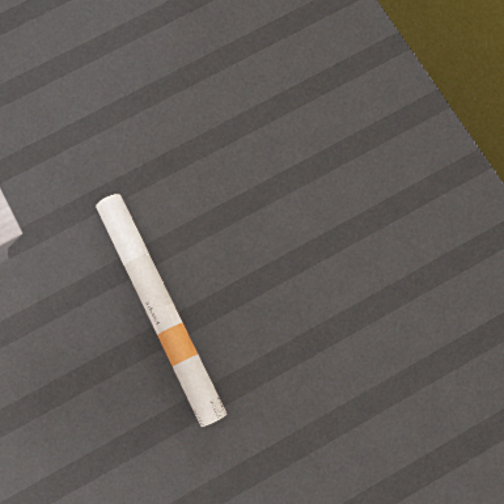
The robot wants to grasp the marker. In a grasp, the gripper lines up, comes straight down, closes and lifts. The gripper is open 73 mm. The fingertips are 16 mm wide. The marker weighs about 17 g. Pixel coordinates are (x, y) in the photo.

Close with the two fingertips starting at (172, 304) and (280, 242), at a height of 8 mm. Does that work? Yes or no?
No
